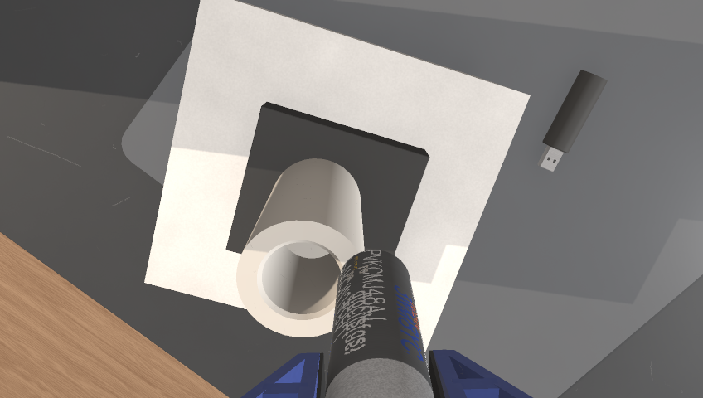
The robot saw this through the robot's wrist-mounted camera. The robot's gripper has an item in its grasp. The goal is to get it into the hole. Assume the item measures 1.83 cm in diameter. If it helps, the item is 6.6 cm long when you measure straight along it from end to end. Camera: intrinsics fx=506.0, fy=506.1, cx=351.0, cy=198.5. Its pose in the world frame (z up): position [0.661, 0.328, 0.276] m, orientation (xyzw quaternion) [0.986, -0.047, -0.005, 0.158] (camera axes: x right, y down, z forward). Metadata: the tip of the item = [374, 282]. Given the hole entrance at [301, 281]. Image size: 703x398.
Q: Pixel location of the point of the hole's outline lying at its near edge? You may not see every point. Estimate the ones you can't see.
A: [302, 244]
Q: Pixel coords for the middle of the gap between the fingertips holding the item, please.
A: [376, 377]
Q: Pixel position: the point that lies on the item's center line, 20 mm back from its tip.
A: [375, 323]
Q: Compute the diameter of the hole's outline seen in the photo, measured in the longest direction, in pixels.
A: 80
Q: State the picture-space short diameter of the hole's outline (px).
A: 72
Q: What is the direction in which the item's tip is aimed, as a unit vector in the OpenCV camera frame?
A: [0.02, -0.28, 0.96]
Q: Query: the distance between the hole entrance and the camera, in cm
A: 13.2 cm
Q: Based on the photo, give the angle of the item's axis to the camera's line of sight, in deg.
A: 26
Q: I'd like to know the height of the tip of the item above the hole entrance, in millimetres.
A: 1
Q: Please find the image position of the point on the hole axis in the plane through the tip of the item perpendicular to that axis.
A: [300, 283]
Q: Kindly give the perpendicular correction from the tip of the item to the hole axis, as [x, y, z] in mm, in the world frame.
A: [-18.5, 1.5, 0.0]
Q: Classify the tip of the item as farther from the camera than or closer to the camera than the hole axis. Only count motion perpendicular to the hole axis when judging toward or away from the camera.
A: Closer
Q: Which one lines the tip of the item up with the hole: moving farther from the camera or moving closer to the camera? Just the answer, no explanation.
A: Farther
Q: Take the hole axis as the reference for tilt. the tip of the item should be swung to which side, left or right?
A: left
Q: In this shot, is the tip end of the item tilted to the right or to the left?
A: It's tilted to the right.
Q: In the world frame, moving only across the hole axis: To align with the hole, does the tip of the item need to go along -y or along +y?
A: +y
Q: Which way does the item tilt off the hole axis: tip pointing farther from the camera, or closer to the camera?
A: Farther
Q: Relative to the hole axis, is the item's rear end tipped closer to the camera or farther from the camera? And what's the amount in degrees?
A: 2° closer
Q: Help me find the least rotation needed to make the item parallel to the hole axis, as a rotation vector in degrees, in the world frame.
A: [2, 2, 0]
